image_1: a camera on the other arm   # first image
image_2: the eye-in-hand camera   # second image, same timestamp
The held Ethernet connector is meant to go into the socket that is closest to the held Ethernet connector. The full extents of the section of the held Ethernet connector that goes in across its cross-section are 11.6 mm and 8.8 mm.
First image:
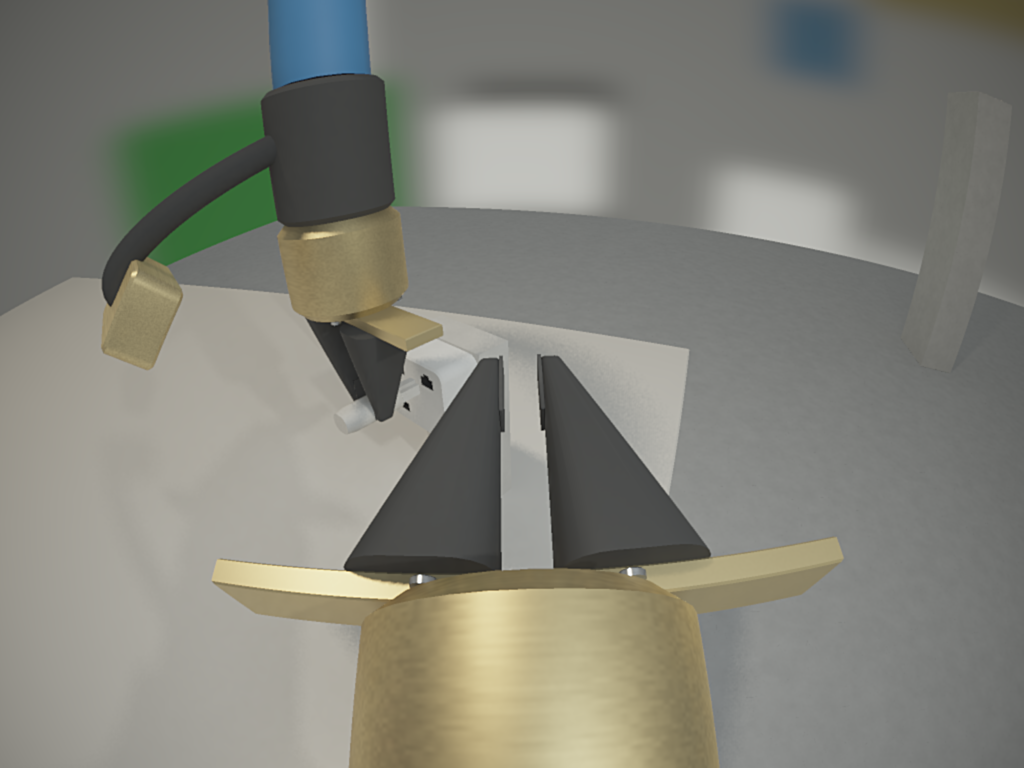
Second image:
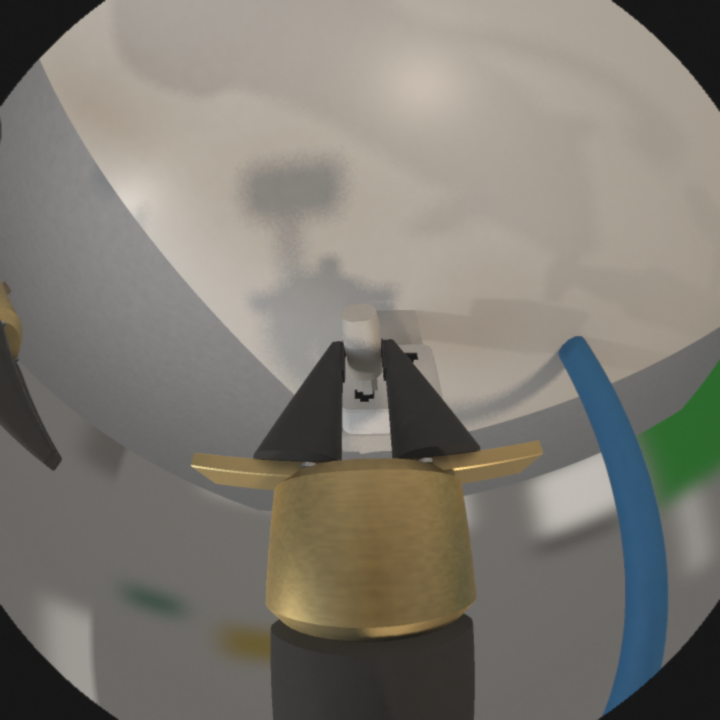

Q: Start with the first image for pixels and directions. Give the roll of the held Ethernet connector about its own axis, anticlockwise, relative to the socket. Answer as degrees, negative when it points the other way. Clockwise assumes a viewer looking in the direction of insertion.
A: +2

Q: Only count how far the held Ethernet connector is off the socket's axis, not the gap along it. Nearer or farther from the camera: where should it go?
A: nearer

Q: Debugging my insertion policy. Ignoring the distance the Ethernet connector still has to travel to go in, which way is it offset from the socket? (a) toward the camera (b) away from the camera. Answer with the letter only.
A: b

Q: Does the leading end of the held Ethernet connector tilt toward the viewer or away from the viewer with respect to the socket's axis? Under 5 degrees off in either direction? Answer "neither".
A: neither

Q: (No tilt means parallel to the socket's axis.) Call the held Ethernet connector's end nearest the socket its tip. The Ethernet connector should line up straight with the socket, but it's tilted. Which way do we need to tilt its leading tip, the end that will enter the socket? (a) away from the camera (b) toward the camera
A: b
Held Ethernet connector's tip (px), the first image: (413, 386)
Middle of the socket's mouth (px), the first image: (426, 383)
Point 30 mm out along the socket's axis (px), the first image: (388, 402)
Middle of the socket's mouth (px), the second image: (364, 394)
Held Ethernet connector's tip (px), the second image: (367, 386)
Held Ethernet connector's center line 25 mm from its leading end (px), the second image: (364, 358)
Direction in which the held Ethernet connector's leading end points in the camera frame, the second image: [0.10, 0.66, 0.75]
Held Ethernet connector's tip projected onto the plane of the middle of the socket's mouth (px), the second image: (368, 395)
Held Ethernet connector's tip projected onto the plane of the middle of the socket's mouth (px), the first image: (424, 380)
